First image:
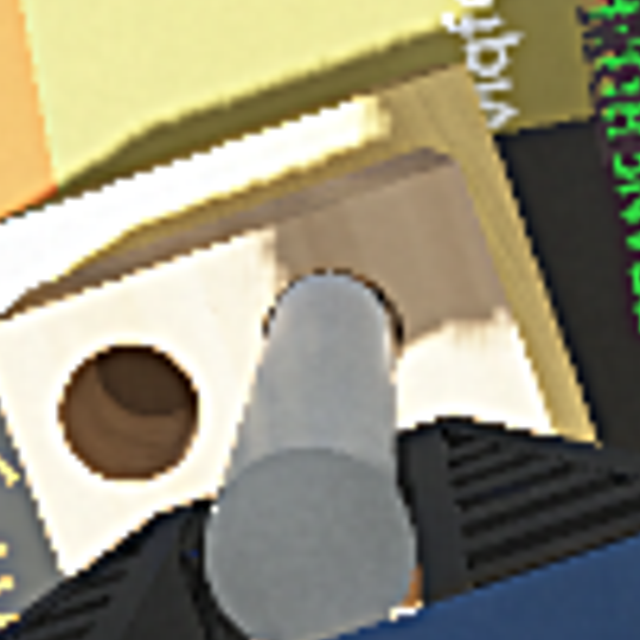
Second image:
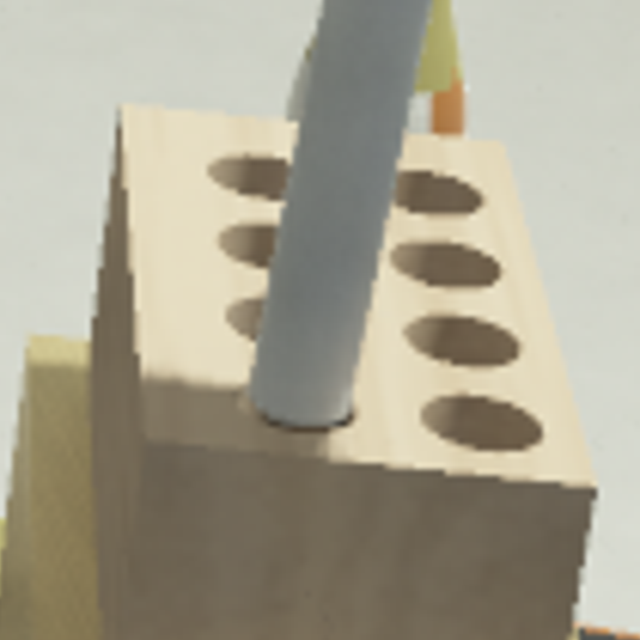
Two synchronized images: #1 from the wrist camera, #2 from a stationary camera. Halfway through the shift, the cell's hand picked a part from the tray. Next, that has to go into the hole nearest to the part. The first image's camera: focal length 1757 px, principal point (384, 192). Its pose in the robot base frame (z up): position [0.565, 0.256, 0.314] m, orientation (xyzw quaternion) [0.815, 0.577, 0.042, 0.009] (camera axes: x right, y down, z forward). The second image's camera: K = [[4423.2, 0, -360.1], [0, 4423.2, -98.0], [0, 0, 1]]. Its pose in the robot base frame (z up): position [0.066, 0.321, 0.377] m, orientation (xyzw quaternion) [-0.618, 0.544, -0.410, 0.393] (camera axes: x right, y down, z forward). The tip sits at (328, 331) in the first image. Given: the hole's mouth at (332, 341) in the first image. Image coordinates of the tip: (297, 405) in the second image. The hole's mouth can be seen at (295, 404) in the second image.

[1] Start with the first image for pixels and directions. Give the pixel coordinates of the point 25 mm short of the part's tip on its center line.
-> (325, 371)

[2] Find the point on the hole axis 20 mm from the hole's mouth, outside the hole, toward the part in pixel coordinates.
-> (338, 369)

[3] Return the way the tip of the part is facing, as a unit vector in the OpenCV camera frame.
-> [-0.02, -0.08, 1.00]

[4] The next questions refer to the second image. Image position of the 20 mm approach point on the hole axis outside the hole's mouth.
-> (315, 267)

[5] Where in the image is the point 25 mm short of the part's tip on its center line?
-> (330, 234)

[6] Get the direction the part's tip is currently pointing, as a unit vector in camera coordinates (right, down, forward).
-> [-0.12, 0.93, 0.35]

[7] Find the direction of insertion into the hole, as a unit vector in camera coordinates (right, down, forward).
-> [-0.08, 0.93, 0.36]

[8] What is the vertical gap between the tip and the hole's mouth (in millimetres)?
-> 0.4

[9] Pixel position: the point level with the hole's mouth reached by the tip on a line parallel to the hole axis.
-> (296, 408)

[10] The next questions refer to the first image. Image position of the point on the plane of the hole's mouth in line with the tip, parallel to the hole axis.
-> (328, 330)

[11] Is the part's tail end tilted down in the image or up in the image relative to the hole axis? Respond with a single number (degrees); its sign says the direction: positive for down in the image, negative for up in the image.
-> 1

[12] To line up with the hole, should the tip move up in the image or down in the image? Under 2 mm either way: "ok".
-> ok

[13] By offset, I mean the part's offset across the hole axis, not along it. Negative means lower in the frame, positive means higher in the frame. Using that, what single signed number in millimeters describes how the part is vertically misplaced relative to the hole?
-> +1.2 mm

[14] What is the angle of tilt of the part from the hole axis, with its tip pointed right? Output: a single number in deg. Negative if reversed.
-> 2

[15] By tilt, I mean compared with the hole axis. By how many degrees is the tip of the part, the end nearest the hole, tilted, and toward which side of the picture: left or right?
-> 2° to the right
